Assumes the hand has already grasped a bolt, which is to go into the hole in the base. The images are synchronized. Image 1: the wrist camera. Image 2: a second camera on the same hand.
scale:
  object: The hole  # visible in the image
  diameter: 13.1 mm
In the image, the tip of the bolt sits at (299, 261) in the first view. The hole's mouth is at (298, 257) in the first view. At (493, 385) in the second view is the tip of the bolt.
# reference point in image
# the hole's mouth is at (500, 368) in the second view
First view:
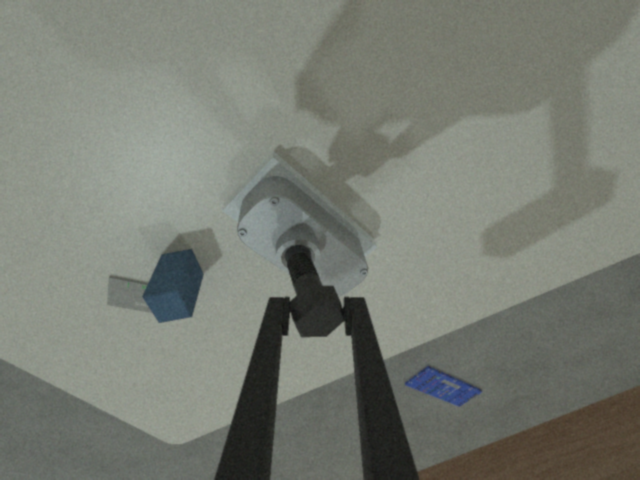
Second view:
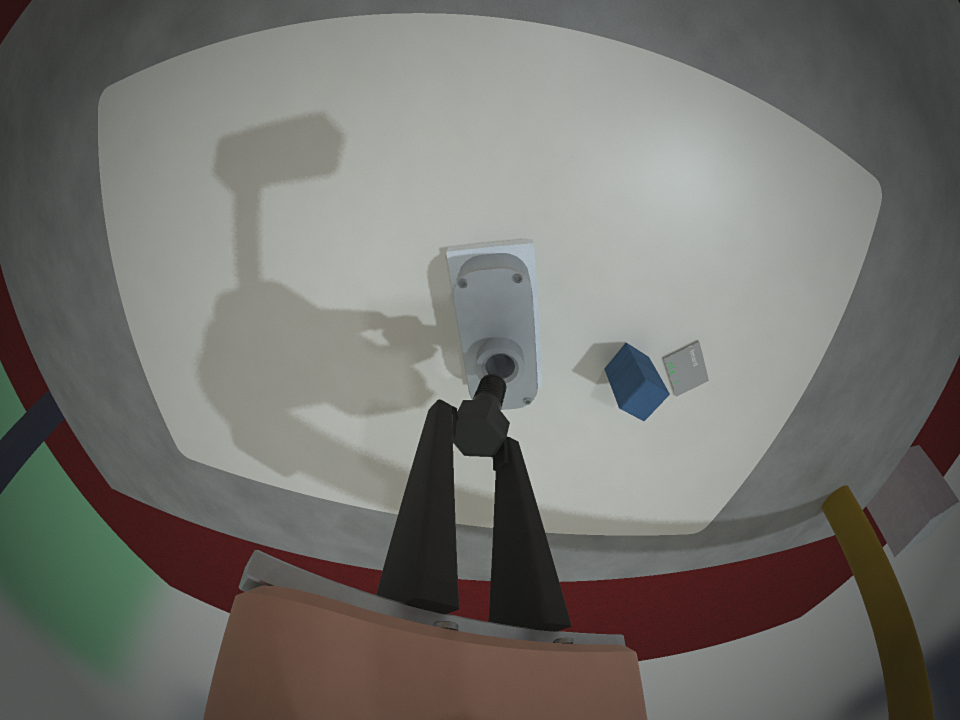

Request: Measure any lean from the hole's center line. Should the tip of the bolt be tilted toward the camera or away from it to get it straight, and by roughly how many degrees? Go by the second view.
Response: Toward the camera, 6.1°

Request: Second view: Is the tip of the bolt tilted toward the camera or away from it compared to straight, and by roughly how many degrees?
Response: Away from the camera, 6.1°

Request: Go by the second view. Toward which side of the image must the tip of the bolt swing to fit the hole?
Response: Left

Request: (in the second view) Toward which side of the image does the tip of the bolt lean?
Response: Right

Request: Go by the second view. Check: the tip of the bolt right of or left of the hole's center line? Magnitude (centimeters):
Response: Left, 0.3 cm

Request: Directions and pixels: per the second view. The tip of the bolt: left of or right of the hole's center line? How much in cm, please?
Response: Left, 0.3 cm
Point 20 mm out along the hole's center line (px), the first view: (300, 286)
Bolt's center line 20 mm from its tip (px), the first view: (309, 291)
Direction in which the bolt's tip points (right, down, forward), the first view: [-0.26, -0.56, 0.79]
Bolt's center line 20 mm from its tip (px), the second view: (484, 411)
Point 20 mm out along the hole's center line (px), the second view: (499, 396)
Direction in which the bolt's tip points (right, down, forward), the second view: [0.21, -0.43, 0.88]
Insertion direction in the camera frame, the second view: [0.07, -0.53, 0.84]
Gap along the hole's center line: 0.8 cm
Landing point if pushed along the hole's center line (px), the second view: (493, 374)
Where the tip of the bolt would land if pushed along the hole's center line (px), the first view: (298, 250)
